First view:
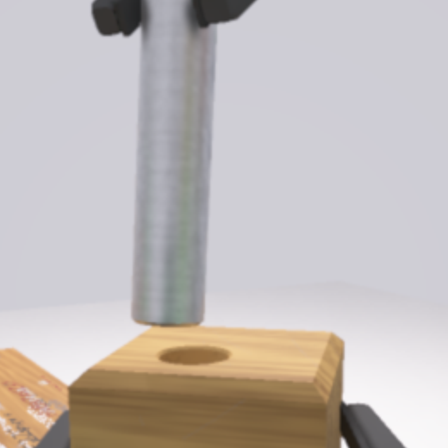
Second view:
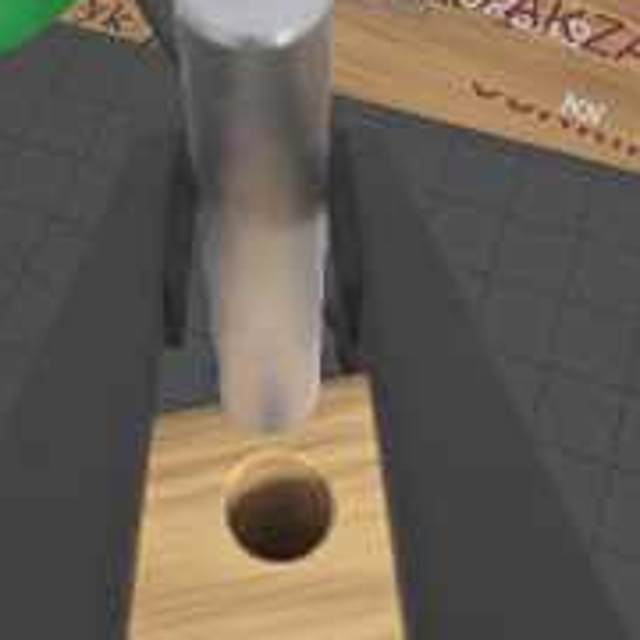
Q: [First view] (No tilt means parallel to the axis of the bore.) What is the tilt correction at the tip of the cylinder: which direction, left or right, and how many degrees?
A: Right, 3°
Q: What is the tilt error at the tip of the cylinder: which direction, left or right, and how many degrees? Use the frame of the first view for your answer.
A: Left, 3°
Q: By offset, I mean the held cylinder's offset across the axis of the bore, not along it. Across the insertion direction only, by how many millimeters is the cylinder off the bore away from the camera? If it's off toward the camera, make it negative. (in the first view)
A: -8.8 mm
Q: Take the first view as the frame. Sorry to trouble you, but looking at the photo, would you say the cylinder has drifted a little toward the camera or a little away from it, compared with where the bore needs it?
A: toward
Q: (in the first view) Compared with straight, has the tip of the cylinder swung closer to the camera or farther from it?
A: closer
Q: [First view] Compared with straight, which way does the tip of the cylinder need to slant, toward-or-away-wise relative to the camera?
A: Away from the camera
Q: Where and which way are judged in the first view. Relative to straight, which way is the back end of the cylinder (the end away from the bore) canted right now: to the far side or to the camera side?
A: Far side
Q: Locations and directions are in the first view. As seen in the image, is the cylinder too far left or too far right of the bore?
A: Too far left
